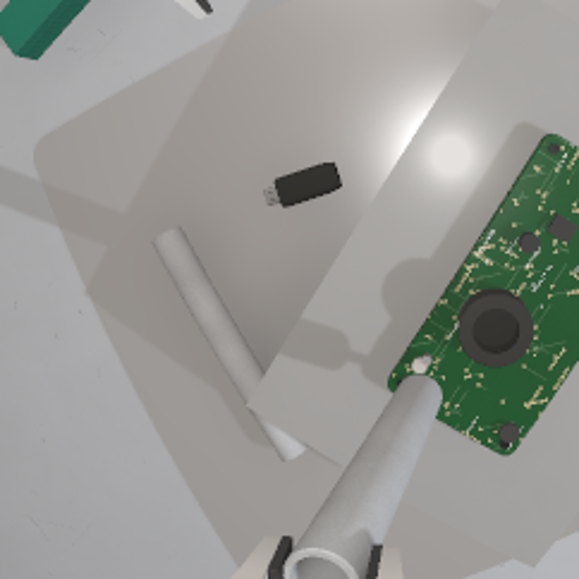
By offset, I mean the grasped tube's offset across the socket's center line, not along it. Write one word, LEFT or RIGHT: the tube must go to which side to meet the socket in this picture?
RIGHT
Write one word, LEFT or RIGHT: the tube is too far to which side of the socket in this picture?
LEFT
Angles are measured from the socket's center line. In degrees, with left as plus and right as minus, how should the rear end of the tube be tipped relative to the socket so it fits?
-7°
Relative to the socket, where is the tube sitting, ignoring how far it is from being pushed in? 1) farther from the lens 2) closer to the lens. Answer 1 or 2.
1
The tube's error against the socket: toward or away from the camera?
Away
